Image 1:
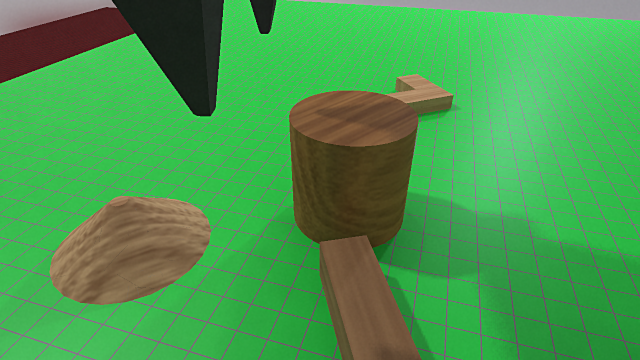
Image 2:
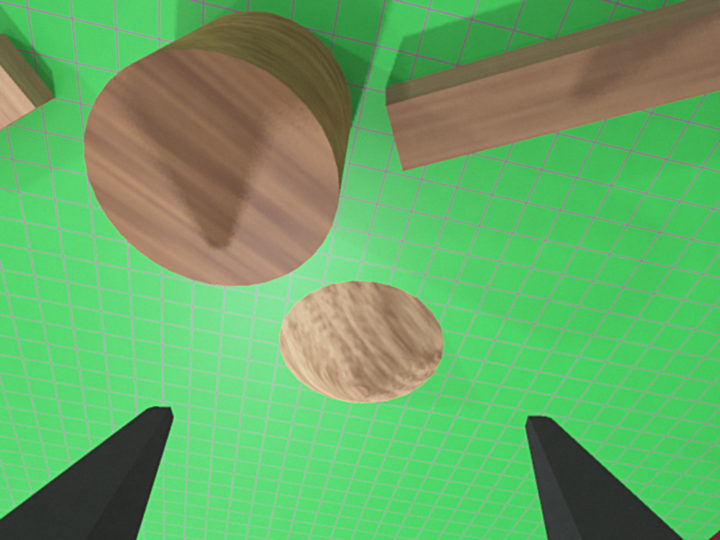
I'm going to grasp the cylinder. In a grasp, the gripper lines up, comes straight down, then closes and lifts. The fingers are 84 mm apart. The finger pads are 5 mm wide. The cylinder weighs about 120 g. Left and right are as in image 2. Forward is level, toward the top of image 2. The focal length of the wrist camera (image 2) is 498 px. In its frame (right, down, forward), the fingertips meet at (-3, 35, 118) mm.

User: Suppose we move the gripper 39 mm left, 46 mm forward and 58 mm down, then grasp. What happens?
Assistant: It's held firmly, and lifts cleanly.
